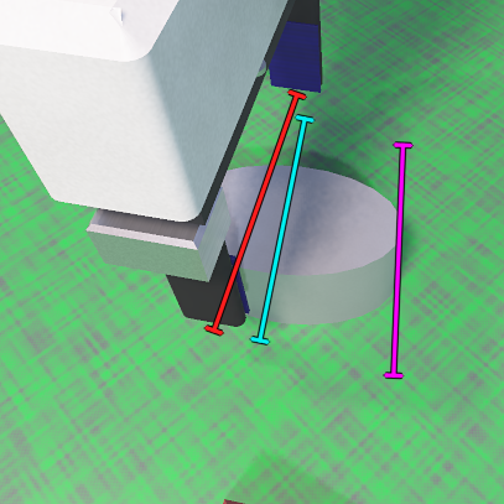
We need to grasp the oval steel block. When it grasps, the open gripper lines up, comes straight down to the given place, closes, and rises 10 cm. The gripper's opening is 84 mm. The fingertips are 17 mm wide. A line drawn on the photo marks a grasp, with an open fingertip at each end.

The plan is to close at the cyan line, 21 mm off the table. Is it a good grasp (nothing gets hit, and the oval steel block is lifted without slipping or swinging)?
Yes.
